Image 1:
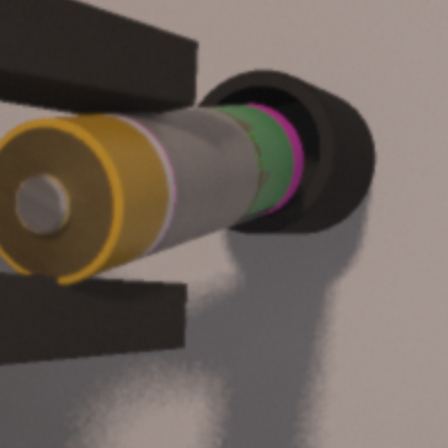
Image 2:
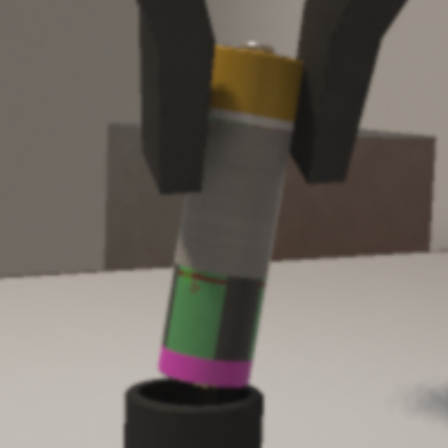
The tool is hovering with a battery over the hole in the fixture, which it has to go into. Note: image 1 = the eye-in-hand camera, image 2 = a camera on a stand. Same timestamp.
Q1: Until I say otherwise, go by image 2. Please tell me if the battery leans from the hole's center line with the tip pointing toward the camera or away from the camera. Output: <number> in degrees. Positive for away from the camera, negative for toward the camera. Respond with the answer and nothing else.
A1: -2.2
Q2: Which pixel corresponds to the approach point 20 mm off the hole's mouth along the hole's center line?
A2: (199, 262)
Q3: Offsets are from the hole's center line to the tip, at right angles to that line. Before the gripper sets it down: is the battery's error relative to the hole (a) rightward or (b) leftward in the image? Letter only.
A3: a
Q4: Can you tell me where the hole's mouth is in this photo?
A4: (194, 391)
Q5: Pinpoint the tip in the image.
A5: (203, 377)
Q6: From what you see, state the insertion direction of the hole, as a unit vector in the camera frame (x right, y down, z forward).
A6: [-0.05, 0.99, 0.13]
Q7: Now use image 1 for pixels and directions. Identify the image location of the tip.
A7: (249, 161)
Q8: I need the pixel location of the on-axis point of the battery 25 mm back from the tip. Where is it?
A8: (168, 178)
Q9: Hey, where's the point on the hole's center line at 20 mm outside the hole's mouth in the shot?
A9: (194, 139)
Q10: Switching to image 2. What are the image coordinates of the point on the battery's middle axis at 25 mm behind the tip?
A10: (230, 216)
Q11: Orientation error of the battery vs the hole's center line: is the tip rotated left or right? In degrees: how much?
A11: 7.5° left
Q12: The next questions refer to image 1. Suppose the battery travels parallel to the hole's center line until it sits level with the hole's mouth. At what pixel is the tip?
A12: (255, 162)
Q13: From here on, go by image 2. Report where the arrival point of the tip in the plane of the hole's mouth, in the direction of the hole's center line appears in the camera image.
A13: (202, 391)
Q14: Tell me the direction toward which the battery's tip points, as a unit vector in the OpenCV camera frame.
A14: [-0.17, 0.98, 0.08]
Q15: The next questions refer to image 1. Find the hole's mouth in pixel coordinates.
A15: (255, 152)
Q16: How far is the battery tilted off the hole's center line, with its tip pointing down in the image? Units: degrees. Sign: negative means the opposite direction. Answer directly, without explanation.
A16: -7.6
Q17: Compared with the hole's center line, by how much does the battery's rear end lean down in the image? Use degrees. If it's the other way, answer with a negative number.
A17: 7.6
